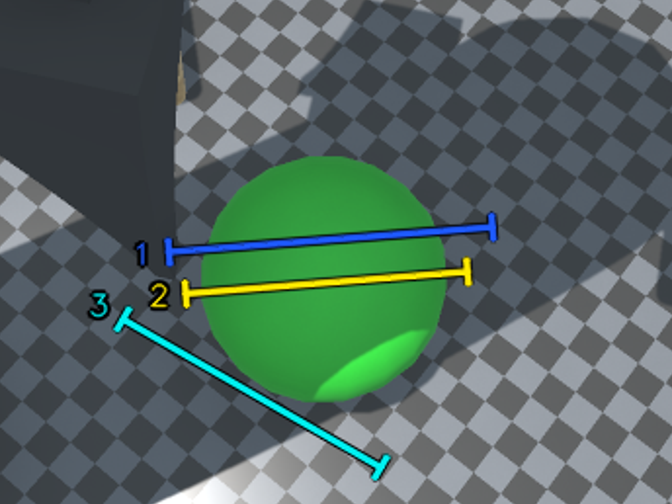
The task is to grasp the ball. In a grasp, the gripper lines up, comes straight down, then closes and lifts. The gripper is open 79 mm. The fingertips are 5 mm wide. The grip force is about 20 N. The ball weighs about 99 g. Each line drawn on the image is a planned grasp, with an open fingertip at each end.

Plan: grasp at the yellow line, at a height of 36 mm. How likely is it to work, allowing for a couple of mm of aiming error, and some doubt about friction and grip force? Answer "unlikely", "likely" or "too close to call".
likely
